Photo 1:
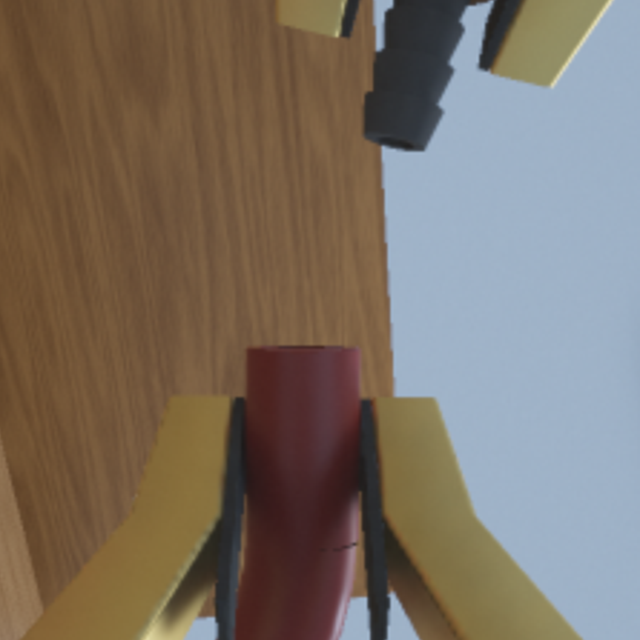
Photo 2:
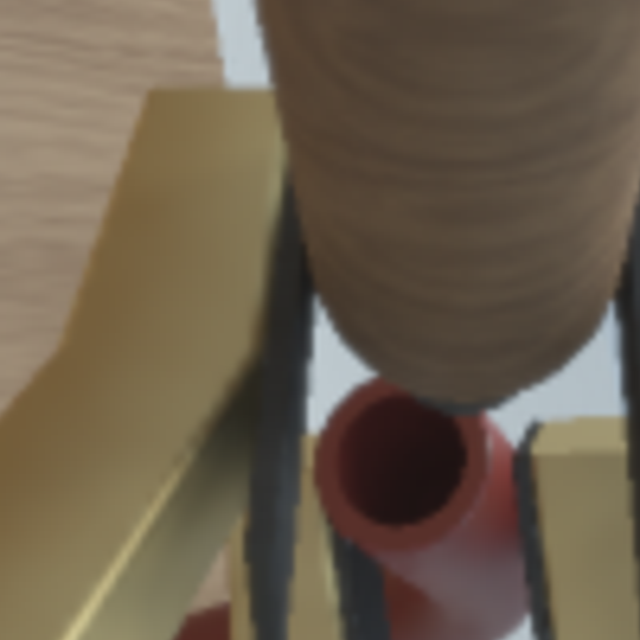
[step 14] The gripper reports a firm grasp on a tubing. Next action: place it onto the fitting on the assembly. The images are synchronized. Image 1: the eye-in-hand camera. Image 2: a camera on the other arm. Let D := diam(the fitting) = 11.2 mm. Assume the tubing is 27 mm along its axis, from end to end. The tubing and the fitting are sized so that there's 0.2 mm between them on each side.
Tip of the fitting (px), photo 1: (394, 142)
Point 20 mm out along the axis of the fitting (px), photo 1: (358, 284)
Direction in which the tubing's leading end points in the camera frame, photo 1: [0.00, -1.00, -0.06]
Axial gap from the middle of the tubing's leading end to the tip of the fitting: 30.3 mm
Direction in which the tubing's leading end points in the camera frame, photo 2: [-0.24, -0.42, -0.88]
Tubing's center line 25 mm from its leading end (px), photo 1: (302, 524)
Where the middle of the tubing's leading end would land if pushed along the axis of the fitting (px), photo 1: (355, 132)
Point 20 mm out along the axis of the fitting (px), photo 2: (465, 425)
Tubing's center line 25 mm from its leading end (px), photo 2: (468, 520)
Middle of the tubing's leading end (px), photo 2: (400, 459)
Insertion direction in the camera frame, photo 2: [-0.01, -0.42, -0.91]
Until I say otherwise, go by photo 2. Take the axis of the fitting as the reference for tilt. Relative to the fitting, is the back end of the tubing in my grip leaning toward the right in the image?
Yes
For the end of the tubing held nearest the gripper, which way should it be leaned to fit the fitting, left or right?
left
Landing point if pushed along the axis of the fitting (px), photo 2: (388, 360)
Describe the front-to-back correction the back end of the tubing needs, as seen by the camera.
Leaning away from the camera
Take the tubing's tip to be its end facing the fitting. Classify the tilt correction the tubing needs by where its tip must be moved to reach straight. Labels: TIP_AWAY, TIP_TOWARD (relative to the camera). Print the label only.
TIP_TOWARD
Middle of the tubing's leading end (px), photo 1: (302, 347)
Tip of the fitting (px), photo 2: (465, 356)
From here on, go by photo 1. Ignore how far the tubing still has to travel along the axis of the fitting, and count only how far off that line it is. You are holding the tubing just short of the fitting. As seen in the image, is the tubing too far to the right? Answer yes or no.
No
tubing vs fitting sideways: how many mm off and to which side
5.5 mm, left
